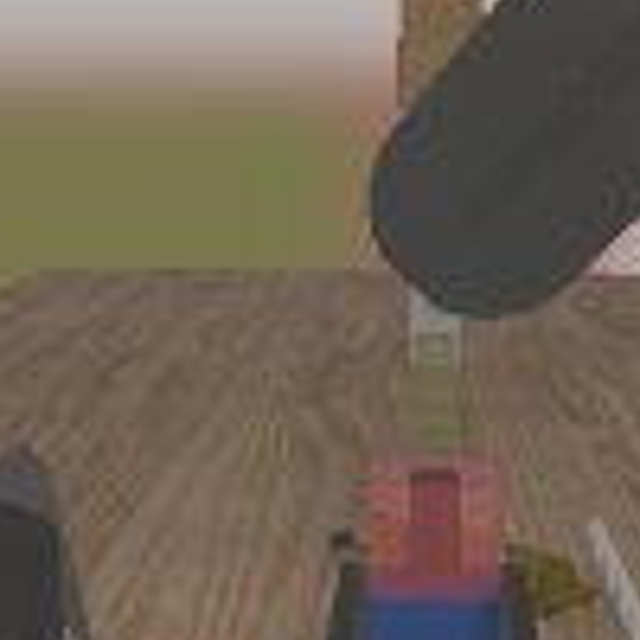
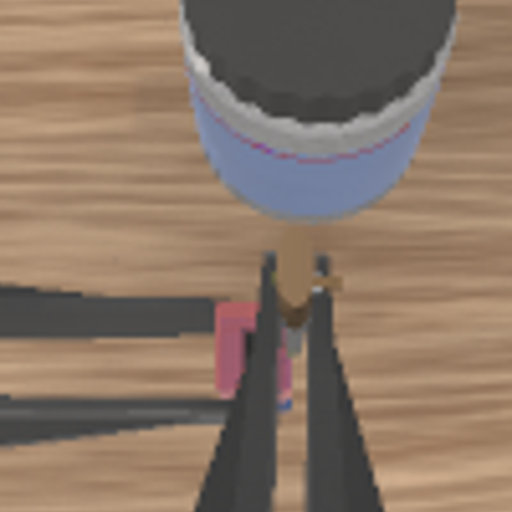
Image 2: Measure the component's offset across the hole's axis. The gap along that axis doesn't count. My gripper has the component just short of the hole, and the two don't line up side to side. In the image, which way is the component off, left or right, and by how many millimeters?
Right, 5.6 mm
